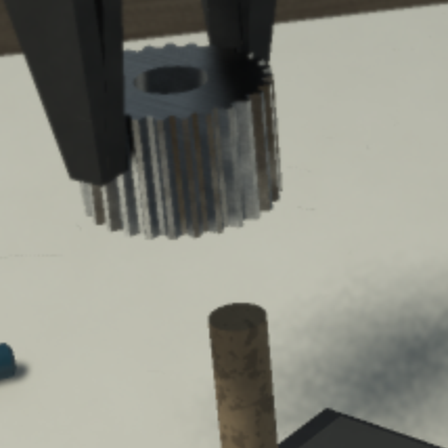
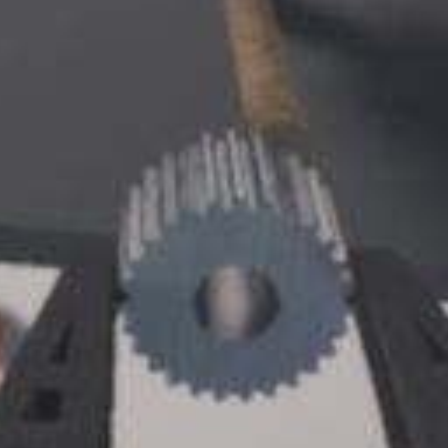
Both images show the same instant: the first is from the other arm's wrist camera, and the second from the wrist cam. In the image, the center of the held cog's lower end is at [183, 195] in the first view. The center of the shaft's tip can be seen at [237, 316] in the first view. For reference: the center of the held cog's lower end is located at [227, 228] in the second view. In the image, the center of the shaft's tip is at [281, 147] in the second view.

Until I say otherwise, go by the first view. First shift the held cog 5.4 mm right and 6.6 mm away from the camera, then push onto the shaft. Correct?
Yes. It's already straight, so go ahead.
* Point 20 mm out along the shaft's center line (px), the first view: [224, 180]
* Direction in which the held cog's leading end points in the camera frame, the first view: [0.00, 0.87, 0.49]
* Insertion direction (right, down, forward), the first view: [0.00, 0.87, 0.49]
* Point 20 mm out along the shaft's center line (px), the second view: [298, 224]
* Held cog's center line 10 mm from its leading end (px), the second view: [233, 275]
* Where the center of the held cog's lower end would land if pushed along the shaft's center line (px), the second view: [217, 145]
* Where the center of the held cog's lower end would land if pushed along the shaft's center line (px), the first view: [199, 345]

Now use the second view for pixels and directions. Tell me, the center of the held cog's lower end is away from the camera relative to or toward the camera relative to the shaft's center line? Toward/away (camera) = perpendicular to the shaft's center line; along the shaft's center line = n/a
Toward
